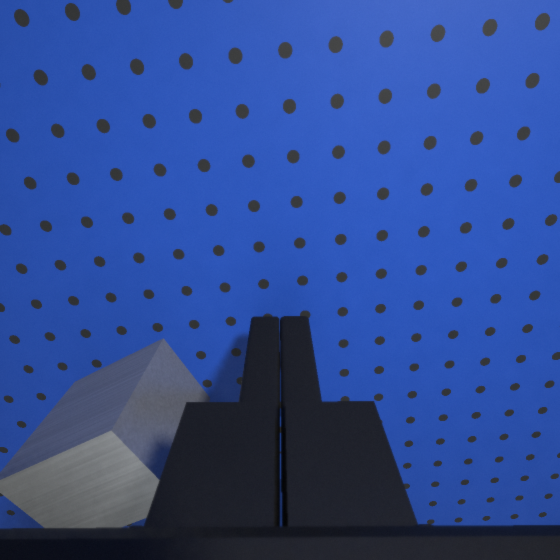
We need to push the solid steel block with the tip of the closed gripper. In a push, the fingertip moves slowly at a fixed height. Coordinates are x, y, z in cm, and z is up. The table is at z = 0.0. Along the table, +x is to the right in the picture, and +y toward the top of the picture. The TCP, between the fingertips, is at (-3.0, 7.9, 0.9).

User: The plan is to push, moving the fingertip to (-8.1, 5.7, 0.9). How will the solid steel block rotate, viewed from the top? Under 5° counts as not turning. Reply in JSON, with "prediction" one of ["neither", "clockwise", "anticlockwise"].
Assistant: {"prediction": "anticlockwise"}

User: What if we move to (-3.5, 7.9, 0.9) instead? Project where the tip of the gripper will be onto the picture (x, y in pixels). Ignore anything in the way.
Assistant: (265, 329)
